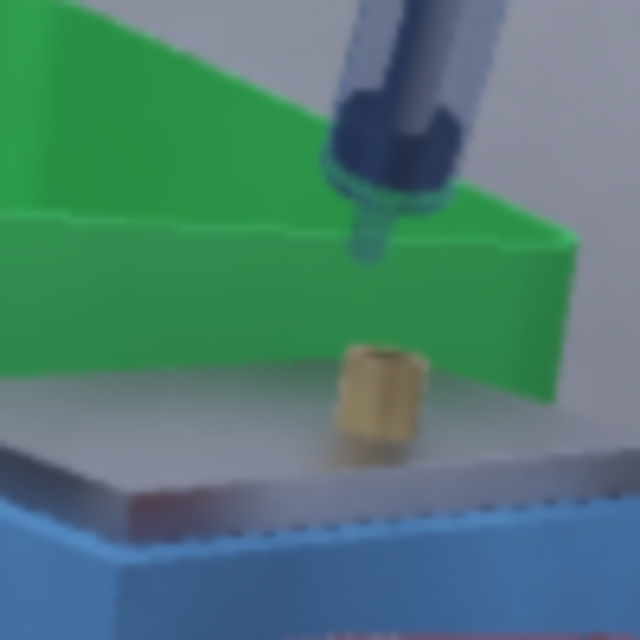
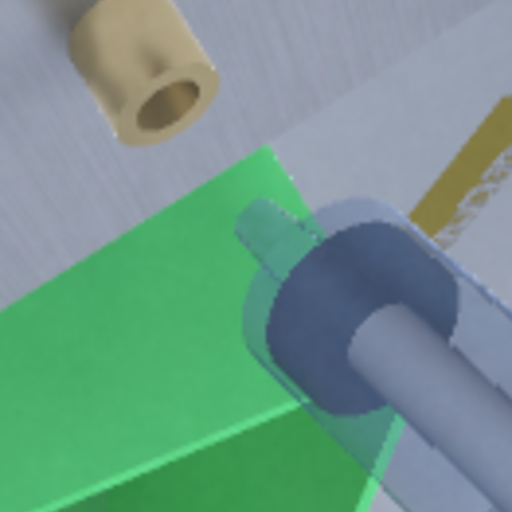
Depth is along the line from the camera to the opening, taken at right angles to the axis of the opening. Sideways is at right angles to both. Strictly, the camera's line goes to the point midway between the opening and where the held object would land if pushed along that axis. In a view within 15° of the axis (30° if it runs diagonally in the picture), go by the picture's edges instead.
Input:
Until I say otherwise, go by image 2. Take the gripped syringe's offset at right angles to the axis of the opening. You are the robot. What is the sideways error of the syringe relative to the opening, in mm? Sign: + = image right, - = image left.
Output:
+1.3 mm

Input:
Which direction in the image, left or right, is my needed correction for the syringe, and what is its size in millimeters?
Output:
Left, 1.3 mm

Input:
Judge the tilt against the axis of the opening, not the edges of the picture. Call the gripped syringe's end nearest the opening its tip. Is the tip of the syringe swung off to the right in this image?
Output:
No.

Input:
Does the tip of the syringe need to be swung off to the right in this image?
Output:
Yes.

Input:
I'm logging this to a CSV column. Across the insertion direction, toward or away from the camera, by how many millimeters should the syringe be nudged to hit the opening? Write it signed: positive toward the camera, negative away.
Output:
4.7

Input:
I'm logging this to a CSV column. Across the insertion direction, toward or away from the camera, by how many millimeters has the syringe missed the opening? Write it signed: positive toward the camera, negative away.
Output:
-4.7

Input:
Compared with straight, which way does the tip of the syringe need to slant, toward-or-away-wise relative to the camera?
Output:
Toward the camera

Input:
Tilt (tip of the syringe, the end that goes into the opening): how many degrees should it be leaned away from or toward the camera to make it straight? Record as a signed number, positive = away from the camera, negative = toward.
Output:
-18°

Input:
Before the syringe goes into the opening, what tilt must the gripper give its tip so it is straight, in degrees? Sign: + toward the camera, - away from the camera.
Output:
+18°
